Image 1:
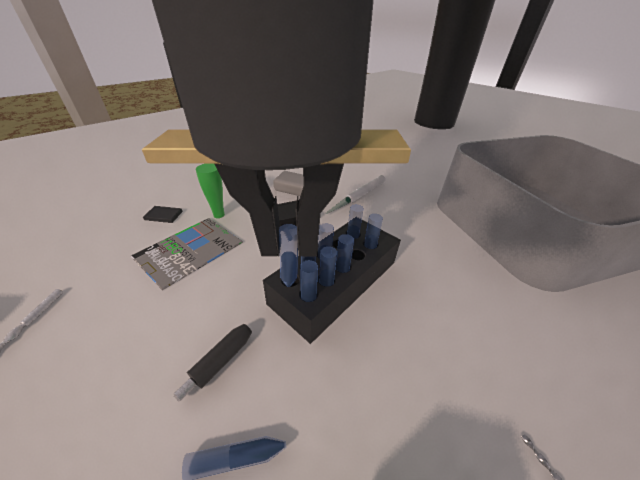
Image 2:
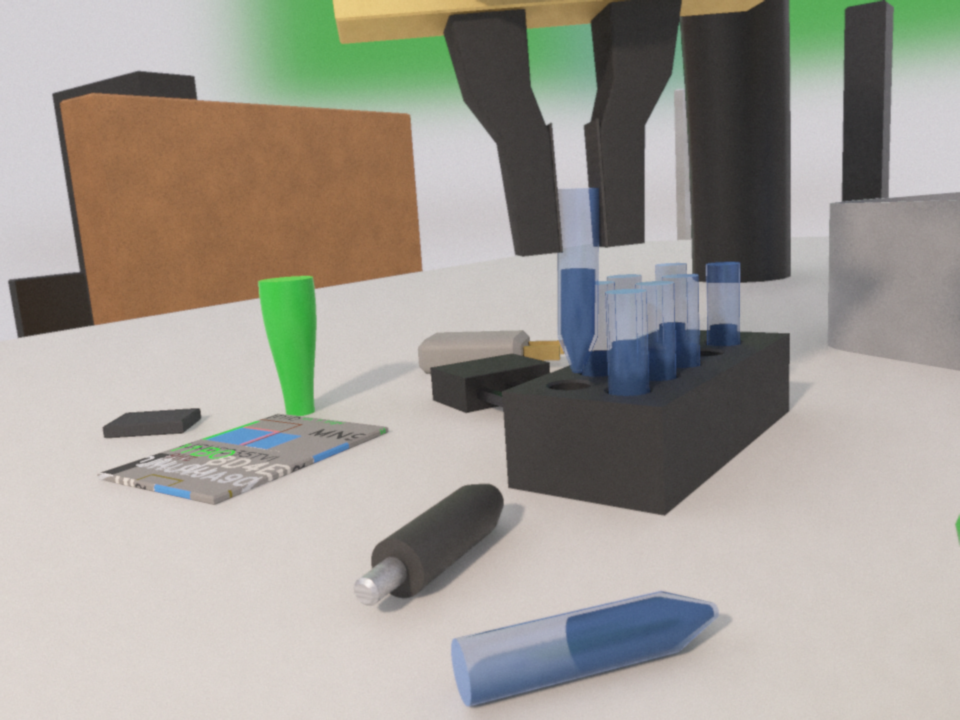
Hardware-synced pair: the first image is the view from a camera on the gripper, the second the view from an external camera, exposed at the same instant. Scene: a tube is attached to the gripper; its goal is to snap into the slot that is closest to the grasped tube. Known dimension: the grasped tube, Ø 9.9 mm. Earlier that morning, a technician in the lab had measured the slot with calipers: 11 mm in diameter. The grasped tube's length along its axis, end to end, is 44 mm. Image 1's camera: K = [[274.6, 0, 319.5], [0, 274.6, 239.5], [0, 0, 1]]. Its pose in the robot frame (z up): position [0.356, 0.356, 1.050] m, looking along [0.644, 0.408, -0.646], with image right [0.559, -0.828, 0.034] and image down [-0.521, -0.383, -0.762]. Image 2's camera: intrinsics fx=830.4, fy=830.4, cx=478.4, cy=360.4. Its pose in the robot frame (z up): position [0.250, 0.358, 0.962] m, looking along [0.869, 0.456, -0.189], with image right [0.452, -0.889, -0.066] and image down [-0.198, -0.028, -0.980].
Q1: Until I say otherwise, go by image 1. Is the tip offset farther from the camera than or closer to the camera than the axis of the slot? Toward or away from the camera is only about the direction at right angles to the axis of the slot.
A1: closer
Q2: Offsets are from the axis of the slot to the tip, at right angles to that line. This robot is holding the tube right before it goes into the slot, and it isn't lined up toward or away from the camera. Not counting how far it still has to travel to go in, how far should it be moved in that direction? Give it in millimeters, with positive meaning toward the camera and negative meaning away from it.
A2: -9.4 mm
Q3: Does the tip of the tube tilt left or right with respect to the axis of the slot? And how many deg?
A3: left, 2°
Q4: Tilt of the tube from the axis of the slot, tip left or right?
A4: left
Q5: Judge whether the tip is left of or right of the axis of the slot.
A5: left
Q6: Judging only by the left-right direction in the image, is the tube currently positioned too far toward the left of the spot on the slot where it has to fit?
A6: Yes
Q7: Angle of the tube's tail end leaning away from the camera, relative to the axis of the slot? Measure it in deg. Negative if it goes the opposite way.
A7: -2
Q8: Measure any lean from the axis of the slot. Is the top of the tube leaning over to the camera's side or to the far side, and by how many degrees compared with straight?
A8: To the camera's side, 2 degrees.
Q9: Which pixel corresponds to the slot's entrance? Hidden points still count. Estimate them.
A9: (290, 279)
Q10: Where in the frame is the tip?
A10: (288, 285)
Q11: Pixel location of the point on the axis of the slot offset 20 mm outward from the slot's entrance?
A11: (289, 257)
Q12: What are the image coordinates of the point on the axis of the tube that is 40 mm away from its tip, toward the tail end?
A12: (288, 236)
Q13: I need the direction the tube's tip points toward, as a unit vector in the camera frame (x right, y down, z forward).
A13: [-0.07, 0.74, 0.67]
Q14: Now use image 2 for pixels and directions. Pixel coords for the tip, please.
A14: (577, 371)
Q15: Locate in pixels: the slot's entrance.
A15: (569, 384)
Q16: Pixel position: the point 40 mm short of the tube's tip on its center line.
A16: (578, 207)
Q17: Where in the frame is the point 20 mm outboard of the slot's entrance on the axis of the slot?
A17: (566, 308)
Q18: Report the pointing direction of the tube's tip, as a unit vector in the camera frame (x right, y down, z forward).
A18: [0.02, 0.98, 0.21]
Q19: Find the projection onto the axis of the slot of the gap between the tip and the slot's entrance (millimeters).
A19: 5.3 mm
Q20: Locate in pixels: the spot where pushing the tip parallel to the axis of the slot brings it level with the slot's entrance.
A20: (578, 392)
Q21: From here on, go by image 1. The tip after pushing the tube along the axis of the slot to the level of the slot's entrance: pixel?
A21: (289, 291)
